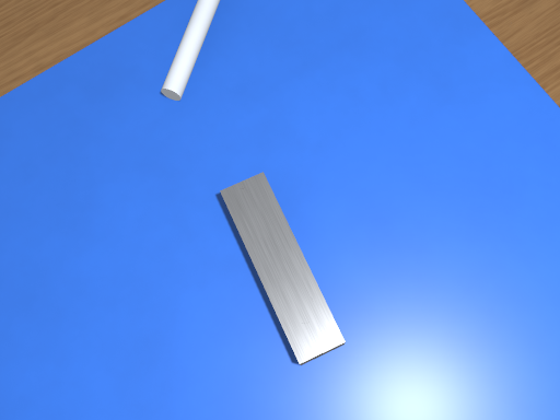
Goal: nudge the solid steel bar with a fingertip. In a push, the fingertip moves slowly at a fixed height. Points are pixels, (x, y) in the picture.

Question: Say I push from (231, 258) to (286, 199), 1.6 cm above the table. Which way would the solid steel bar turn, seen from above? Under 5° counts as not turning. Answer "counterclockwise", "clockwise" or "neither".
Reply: clockwise
